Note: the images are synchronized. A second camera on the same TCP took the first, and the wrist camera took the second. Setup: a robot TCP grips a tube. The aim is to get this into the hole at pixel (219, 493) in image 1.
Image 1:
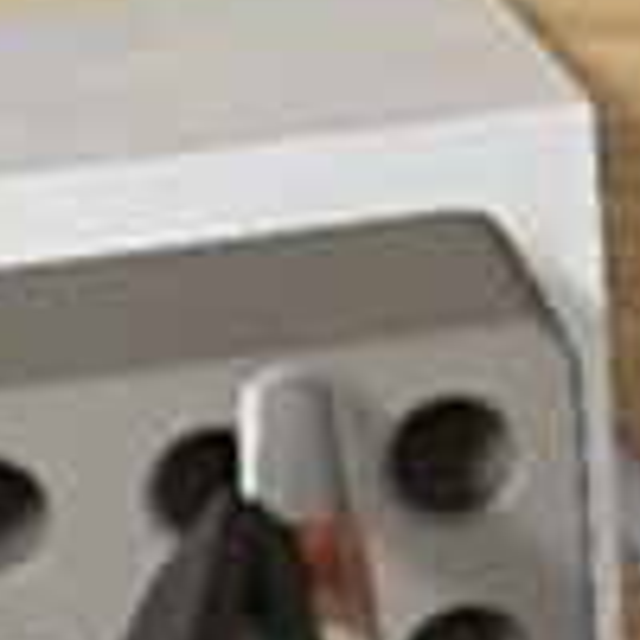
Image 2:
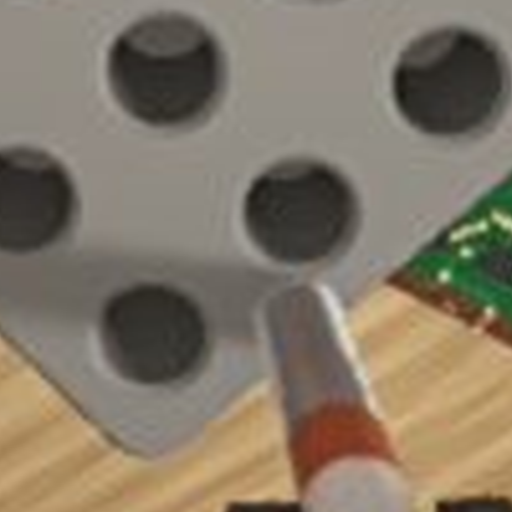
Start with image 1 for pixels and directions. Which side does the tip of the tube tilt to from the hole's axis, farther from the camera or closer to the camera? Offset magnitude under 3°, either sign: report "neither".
neither

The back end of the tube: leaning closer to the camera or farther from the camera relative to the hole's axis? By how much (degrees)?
Closer, 1°

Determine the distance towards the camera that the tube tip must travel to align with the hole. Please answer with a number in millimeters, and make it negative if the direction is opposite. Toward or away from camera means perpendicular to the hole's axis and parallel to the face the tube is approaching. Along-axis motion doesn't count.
-7

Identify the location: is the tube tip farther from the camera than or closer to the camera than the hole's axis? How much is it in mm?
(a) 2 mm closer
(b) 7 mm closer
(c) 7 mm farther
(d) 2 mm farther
b

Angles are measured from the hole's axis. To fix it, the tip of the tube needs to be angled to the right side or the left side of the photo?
It needs to be angled to the left side.

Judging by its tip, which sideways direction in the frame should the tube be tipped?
Left
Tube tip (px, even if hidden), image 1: [293, 408]
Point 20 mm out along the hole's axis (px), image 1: [233, 599]
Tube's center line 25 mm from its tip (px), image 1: [303, 532]
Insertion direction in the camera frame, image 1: [-0.01, -0.22, 0.98]
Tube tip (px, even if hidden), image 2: [295, 313]
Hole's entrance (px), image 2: [297, 216]
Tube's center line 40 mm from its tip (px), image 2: [350, 487]
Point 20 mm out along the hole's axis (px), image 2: [311, 287]
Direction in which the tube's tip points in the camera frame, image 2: [-0.06, -0.23, 0.97]
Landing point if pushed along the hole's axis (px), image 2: [294, 309]
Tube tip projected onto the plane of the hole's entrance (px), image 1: [292, 402]

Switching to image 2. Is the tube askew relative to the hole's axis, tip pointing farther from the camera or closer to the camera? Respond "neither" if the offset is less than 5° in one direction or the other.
neither
